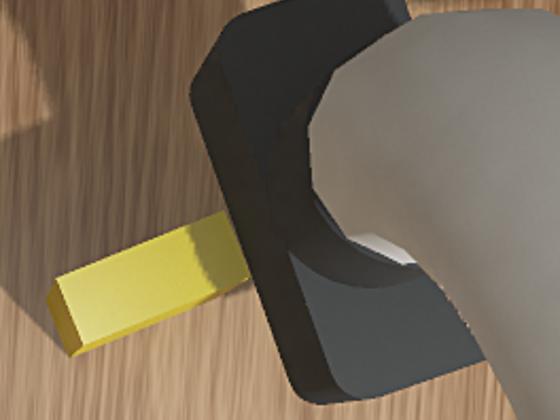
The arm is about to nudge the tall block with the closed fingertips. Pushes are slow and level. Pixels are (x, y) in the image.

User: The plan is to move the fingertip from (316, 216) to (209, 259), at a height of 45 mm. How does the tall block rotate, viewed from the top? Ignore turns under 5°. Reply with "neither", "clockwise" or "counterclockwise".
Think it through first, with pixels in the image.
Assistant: In the image, it goes mostly left.
The center of mass is at (141, 289). Projected to the push's height, it's at (144, 286).
The push's line passes through the center of mass.
Pushing left, through the center of mass, slides it with almost no turn.
Answer: neither
